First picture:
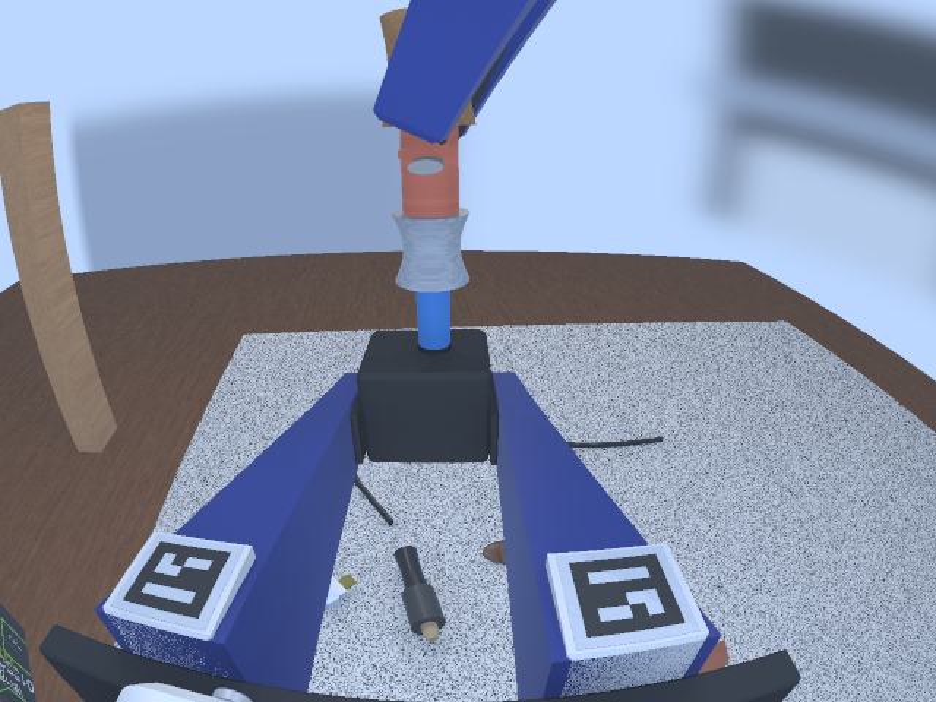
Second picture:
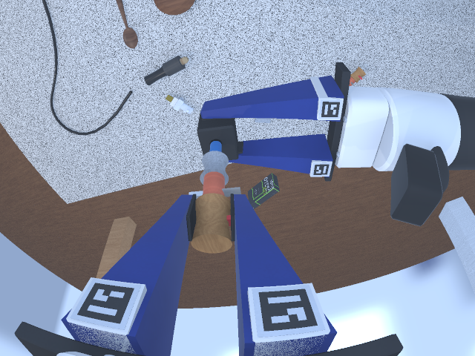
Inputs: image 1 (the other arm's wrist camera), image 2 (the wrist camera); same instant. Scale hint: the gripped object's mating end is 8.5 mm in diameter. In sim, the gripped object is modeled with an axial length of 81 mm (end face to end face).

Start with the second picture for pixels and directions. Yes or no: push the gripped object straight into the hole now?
Yes. It's lined up and straight, so guide it straight in.
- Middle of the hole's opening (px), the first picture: (434, 346)
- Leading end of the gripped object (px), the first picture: (434, 342)
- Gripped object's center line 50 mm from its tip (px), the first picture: (429, 146)
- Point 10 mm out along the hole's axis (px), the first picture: (433, 311)
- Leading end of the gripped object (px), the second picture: (216, 145)
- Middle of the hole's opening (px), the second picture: (216, 144)
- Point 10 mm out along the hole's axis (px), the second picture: (215, 152)
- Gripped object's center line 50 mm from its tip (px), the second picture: (213, 198)
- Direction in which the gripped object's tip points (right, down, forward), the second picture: [-0.02, -0.72, 0.69]
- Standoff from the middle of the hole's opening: 1.1 mm
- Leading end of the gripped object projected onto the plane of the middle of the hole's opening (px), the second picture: (216, 144)
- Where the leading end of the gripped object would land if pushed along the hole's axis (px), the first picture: (434, 346)
